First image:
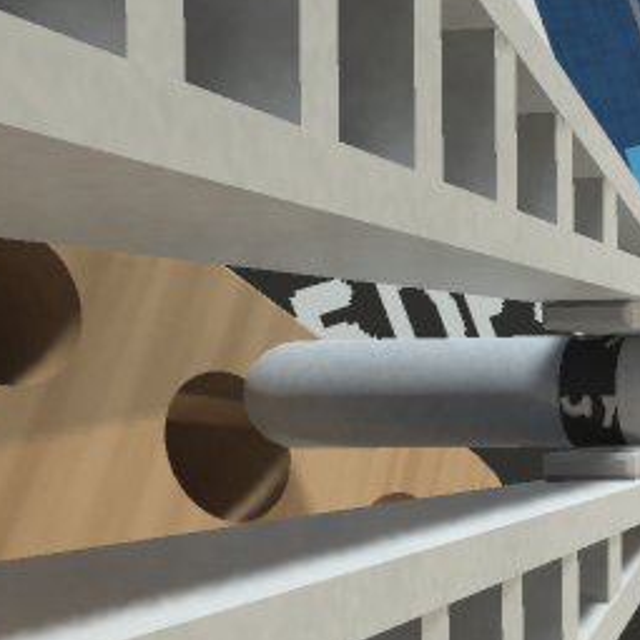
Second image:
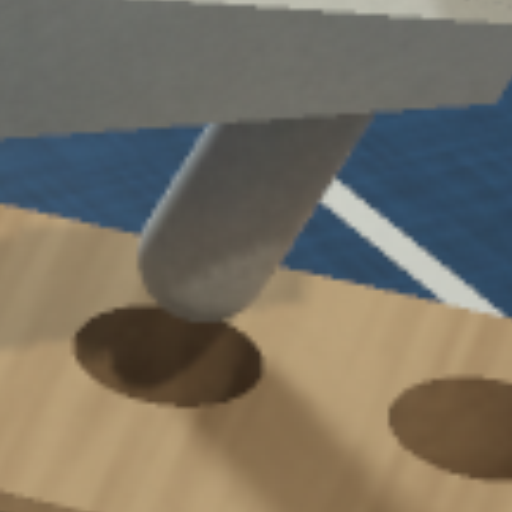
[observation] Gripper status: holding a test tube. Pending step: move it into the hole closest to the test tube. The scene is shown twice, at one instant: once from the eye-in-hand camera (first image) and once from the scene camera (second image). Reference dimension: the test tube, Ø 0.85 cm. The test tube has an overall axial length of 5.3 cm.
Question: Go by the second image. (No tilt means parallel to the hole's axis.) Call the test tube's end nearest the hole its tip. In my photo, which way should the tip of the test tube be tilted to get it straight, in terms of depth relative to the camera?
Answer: Toward the camera
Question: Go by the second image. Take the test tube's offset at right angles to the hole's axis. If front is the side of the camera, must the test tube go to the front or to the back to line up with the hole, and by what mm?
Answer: To the front, 4.0 mm.
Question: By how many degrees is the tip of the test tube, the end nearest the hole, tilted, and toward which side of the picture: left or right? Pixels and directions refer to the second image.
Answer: 19° to the left
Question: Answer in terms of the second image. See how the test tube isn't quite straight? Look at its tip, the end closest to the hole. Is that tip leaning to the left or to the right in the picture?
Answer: Left
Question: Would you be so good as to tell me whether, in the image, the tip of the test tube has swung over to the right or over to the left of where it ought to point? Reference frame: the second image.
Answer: It has swung 19° over to the left.
